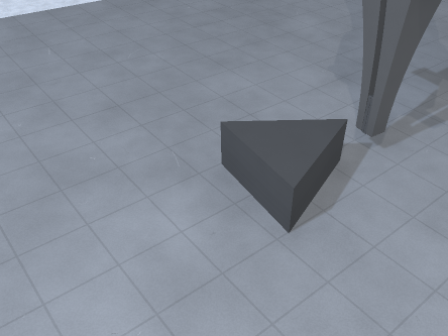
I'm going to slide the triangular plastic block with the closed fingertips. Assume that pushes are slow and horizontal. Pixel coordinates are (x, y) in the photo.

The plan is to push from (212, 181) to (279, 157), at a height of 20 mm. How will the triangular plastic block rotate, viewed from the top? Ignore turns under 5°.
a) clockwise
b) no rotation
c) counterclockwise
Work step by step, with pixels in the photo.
In the photo, it goes mostly right.
The center of mass is at (285, 162). Projected to the push's height, it's at (286, 155).
The push's line passes through the center of mass.
Pushing right, through the center of mass, slides it with almost no turn.
Answer: b
